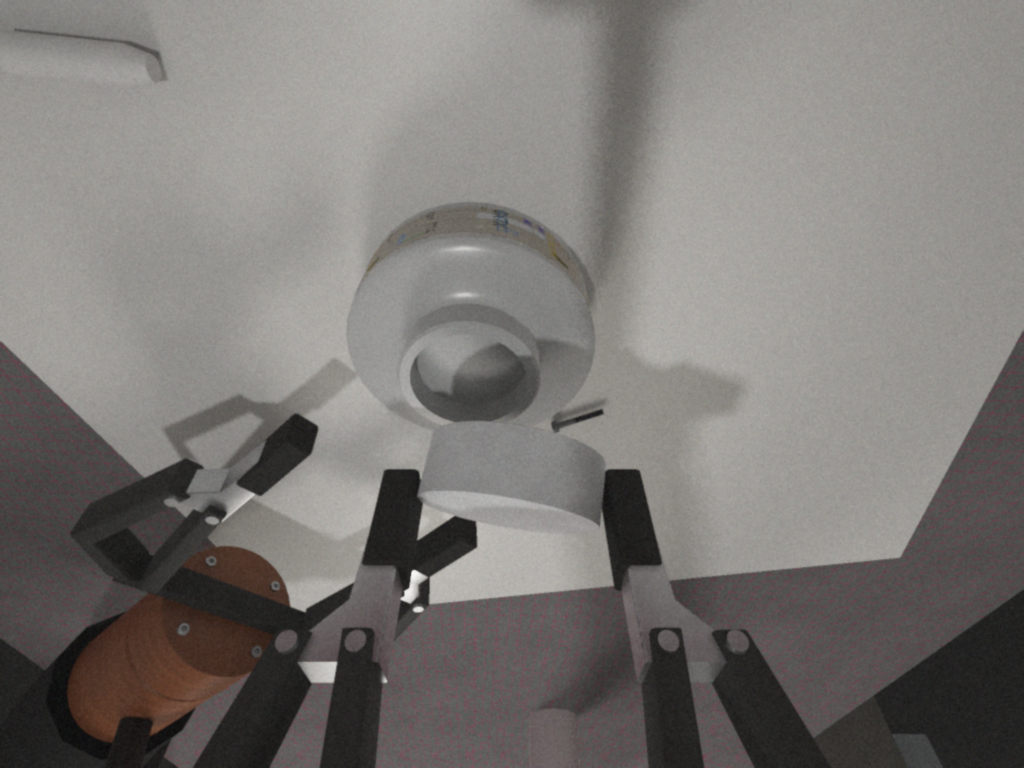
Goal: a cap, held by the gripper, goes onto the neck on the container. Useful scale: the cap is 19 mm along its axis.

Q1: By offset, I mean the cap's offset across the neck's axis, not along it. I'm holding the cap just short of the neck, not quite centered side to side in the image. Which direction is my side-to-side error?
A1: Rightward.
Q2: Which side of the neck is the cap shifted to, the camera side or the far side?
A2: The far side, 6.7 mm.
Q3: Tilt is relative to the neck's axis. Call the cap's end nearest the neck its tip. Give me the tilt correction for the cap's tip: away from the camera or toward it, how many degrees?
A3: Away from the camera, 26°
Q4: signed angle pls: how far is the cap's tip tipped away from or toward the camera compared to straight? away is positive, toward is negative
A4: -26°
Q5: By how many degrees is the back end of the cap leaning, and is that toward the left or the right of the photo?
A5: 8°, toward the left.
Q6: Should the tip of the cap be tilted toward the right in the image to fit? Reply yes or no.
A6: no
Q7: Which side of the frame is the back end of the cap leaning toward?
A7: Left
